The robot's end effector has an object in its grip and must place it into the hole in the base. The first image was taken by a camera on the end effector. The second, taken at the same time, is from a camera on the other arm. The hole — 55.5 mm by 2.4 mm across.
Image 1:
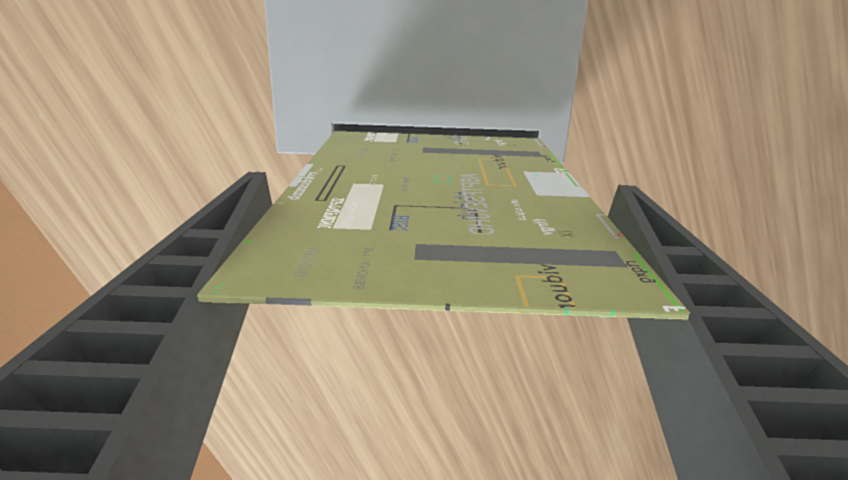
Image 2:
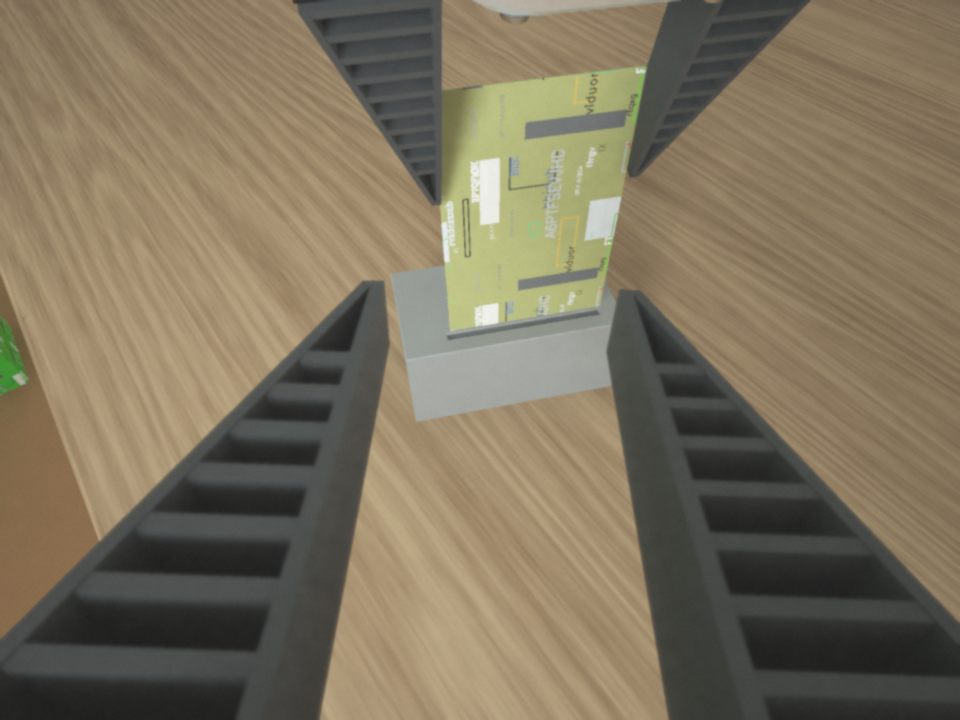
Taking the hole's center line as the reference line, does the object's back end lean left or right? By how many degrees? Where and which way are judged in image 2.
0 deg
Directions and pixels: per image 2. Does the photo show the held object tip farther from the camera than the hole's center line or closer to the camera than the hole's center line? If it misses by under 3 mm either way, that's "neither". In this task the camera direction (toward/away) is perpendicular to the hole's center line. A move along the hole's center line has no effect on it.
neither
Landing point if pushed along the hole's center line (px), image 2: (525, 324)
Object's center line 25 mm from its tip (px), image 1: (437, 161)
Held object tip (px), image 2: (525, 317)
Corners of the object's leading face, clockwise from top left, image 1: (339, 131), (534, 138), (534, 141), (339, 134)
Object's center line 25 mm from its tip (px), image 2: (529, 264)
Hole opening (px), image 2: (524, 323)
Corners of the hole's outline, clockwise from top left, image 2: (447, 334), (597, 308), (600, 313), (448, 339)
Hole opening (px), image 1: (436, 131)
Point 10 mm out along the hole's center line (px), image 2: (525, 304)
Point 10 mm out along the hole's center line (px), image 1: (436, 140)
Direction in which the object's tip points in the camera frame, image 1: [0.02, -0.40, 0.92]
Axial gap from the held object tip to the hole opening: 4 mm
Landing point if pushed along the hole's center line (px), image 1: (436, 133)
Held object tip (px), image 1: (436, 136)
